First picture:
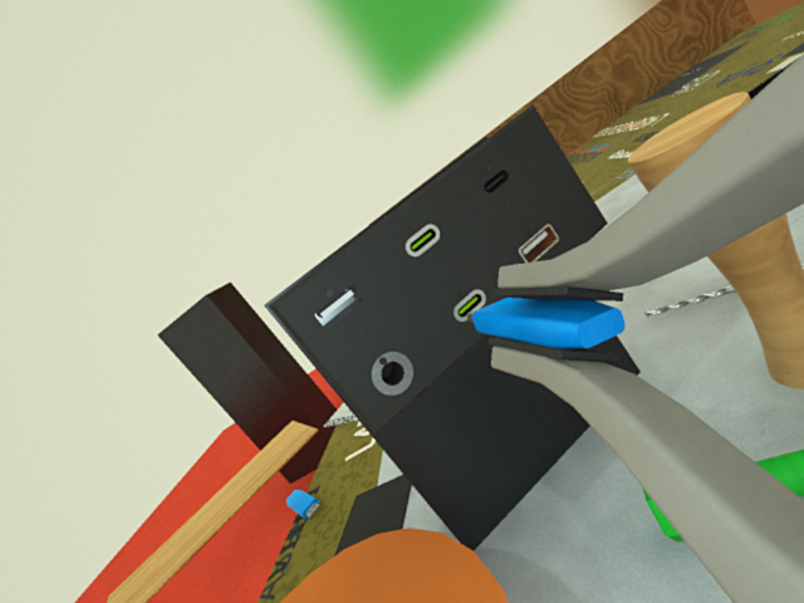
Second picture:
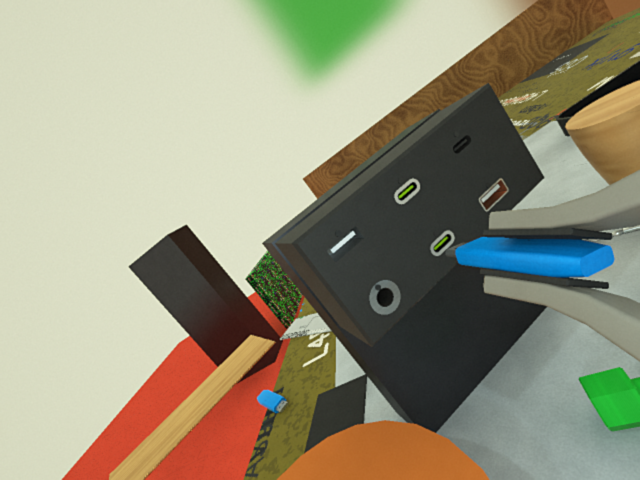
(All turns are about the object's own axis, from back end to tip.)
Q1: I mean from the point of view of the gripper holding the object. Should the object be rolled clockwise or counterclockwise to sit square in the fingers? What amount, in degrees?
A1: clockwise, 26°
